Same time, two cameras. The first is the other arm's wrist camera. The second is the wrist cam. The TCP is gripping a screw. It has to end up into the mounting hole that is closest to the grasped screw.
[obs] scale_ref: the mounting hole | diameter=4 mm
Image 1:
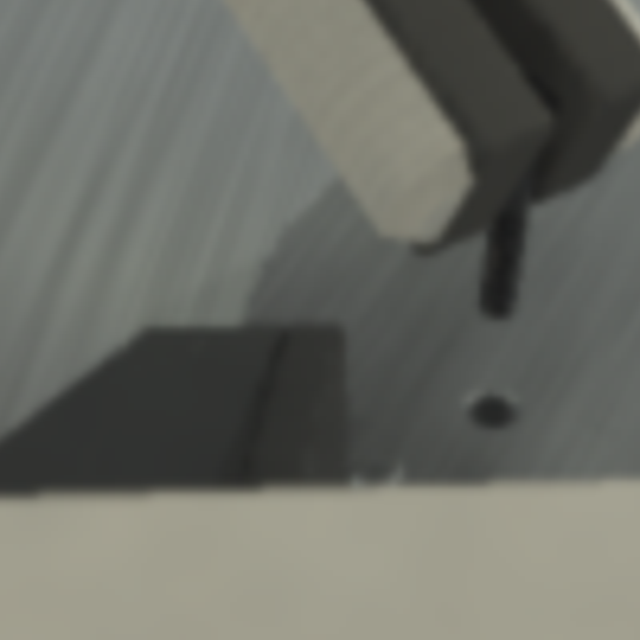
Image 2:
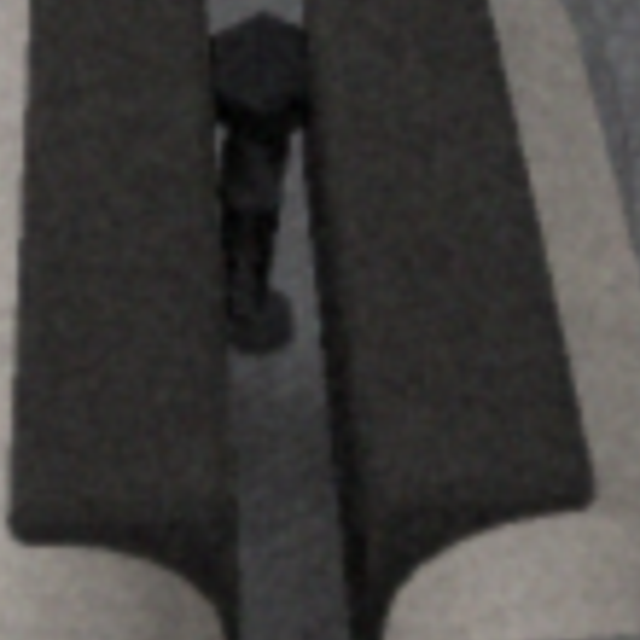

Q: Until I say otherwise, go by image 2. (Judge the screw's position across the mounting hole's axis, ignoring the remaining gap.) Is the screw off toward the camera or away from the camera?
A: toward the camera
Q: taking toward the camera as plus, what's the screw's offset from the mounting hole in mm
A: +1.7 mm
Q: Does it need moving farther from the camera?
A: Yes.
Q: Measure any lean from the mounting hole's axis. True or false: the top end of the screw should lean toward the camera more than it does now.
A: True
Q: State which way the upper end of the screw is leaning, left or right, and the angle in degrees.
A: Right, 2.9 degrees
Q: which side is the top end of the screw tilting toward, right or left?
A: right
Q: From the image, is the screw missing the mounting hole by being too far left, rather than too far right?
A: Yes
